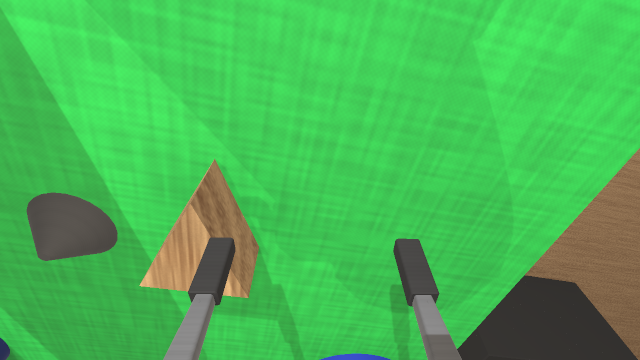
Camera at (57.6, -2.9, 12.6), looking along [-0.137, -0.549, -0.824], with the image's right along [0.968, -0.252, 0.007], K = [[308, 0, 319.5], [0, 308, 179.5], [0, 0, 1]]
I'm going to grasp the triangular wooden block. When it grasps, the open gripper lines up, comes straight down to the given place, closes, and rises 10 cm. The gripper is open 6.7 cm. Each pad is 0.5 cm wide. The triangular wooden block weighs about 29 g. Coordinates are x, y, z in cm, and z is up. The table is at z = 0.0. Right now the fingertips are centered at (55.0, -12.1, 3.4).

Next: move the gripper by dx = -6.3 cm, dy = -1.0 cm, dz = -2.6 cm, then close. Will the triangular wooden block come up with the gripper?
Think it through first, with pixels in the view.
Open fingertips: (143, 243) and (269, 243)
Their height above the table: 0.9 cm
Way in: clear.
The fingers overlap it by 2.5 cm from their tips.
Width at the pads: 4.7 cm
Once gripped, the pads press on it about 5° from head-on.
Weight: about 29 g
Center of mass: (204, 239), 1.3 cm horizontally from the middle of where it's gripped
The pads can hold that.
Answer: Yes
